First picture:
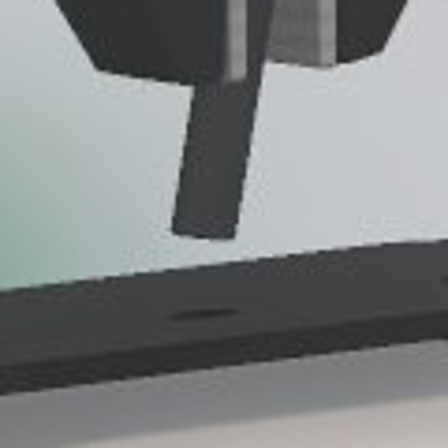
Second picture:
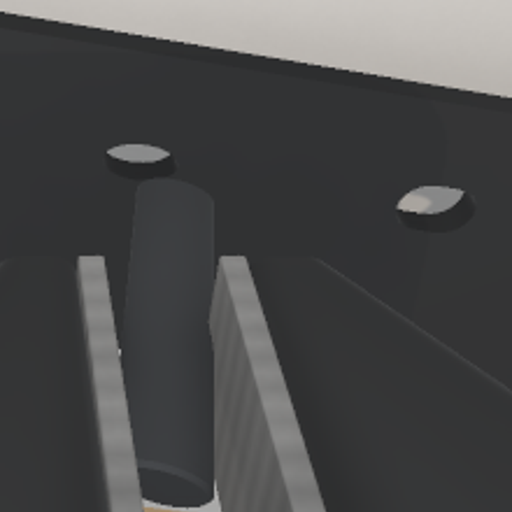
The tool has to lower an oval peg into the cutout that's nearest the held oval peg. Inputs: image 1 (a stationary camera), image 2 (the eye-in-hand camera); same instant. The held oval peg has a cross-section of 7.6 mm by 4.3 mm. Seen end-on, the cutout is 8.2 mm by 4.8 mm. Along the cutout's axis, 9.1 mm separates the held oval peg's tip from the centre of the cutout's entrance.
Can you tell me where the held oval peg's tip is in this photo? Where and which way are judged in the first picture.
(202, 237)
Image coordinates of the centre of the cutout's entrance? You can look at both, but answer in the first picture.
(203, 314)
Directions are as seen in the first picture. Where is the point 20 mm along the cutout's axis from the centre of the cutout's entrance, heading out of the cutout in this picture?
(198, 131)
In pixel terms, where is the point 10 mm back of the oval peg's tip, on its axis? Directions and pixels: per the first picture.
(217, 144)
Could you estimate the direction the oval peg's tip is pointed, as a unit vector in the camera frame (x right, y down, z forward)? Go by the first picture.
[-0.12, 0.95, 0.30]
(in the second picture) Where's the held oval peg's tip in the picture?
(175, 195)
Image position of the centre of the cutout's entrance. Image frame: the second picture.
(140, 162)
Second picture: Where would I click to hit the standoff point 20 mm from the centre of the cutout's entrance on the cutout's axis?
(170, 299)
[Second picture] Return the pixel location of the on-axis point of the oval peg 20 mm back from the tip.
(168, 342)
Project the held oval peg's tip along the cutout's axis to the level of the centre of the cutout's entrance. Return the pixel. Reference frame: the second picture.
(161, 139)
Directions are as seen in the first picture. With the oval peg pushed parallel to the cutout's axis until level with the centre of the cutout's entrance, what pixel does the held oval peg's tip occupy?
(204, 320)
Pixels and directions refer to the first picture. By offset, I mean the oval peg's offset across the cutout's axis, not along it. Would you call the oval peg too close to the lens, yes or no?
Yes
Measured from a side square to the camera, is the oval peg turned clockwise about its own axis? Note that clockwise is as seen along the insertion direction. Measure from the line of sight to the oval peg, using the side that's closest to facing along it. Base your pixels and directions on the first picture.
No
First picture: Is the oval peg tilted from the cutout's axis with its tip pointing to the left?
Yes
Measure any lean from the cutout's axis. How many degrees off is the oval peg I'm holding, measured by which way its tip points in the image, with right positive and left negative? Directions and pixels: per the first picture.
-11°
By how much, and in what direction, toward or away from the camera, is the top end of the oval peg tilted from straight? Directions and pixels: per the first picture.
4° away from the camera
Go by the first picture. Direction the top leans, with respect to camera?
Away from the camera.
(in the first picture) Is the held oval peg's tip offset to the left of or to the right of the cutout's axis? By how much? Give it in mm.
0.1 mm right
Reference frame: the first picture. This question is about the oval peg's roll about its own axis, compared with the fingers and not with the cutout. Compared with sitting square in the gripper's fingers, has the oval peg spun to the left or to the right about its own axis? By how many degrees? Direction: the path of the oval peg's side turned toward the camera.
10° left
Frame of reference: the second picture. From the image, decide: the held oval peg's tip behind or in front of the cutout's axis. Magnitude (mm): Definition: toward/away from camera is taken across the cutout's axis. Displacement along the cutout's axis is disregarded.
2.5 mm in front
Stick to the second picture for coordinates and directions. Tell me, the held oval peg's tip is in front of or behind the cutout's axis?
In front
